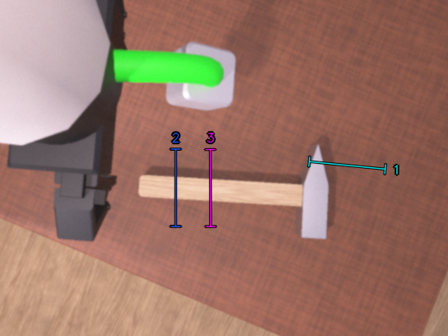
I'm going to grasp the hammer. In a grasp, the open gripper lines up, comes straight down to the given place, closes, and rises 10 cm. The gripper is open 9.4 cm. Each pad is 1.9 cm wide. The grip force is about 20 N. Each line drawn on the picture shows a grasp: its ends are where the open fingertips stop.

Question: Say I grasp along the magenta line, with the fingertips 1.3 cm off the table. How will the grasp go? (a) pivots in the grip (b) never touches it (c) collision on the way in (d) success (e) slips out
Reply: a
